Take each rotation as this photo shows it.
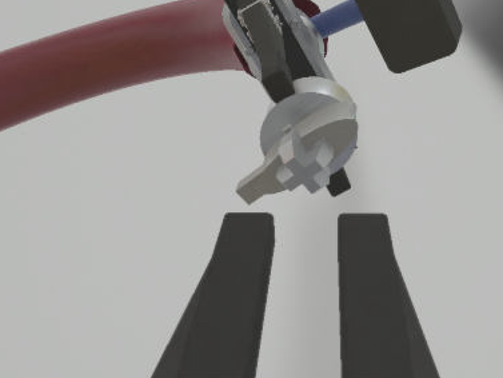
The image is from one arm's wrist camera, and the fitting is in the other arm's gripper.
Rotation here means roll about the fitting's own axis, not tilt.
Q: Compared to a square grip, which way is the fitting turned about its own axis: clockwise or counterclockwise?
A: counterclockwise
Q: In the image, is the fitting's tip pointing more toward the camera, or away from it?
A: toward
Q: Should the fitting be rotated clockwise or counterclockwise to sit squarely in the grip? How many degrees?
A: clockwise, 10°
